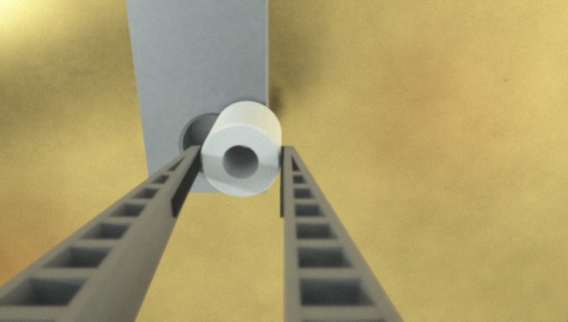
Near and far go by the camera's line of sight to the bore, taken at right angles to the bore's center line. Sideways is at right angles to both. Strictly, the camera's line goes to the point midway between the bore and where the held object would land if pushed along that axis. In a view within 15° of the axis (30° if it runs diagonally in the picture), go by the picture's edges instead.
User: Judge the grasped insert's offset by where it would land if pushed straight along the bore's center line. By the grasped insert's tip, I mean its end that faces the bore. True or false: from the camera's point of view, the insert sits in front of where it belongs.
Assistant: True

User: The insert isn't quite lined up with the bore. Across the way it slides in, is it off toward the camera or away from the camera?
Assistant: toward

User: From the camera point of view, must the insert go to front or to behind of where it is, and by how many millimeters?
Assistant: To behind, 12 mm

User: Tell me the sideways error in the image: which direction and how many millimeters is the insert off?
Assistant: Right, 11 mm

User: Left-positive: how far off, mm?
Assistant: -11 mm
